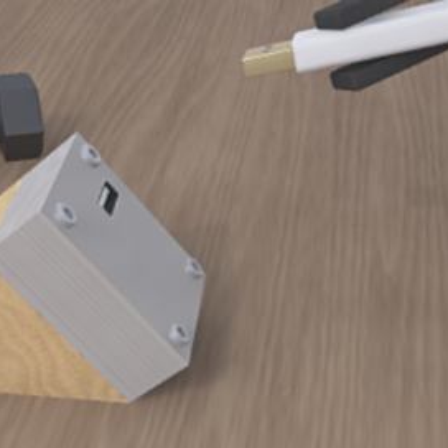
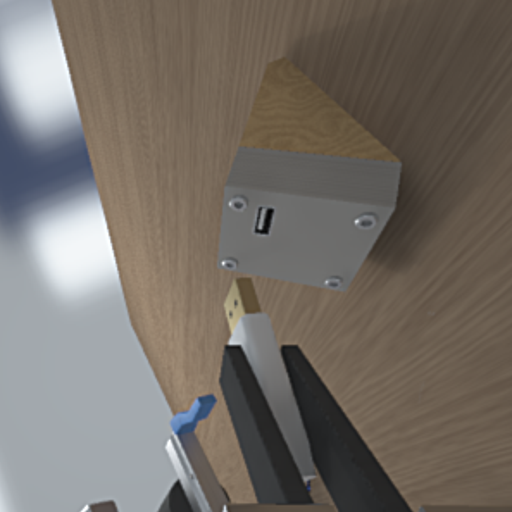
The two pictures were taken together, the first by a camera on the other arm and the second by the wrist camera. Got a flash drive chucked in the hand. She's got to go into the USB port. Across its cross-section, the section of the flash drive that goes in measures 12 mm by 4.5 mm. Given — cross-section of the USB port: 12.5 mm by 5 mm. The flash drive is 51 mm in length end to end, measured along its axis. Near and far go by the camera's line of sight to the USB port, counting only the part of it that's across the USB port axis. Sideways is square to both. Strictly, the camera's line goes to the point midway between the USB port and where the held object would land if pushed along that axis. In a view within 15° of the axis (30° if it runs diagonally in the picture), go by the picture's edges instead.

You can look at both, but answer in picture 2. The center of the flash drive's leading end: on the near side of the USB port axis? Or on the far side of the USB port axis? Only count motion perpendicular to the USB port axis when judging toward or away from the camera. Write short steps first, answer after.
Picture 2: tip at [236, 291], USB port at [264, 221]
Picture 1: tip at [245, 64], USB port at [108, 198]
Let g be the gap along the axis, d the offset away from picture 2's camera, and s the offset to the right in picture 2
s ≈ -1.9 mm
In picture 2 it looks 18.6 mm out along the axis: 0.72 g + 0.7 d + 0.01 s = 18.6
In picture 1 it looks 44.8 mm out along the axis: 0.91 g - 0.41 d + 0.08 s = 44.8
Solving: g = 41.9 mm, d = -16.5 mm
Answer: Near side
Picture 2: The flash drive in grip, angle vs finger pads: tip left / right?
Left
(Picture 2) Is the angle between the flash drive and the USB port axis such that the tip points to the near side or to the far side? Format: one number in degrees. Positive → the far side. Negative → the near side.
2
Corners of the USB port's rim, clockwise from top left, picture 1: [105, 179], [119, 194], [111, 217], [97, 202]
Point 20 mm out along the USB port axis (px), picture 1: [170, 150]
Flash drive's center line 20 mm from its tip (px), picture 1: [330, 45]
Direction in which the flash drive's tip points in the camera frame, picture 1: [-0.96, 0.13, 0.24]
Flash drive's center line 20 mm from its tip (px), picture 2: [254, 355]
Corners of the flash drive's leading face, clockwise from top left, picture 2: [234, 277], [251, 276], [238, 303], [223, 304]
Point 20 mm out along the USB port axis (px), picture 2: [250, 266]
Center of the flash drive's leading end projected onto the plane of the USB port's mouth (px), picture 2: [269, 181]
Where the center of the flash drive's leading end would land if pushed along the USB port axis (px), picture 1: [116, 166]
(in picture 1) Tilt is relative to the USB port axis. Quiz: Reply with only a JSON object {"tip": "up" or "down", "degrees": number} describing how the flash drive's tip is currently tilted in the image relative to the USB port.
{"tip": "up", "degrees": 25}
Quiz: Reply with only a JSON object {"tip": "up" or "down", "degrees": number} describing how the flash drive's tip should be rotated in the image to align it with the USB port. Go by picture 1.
{"tip": "down", "degrees": 25}
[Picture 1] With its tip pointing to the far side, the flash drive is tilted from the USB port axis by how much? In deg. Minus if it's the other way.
-7
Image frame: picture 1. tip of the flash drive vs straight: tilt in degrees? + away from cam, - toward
-7°
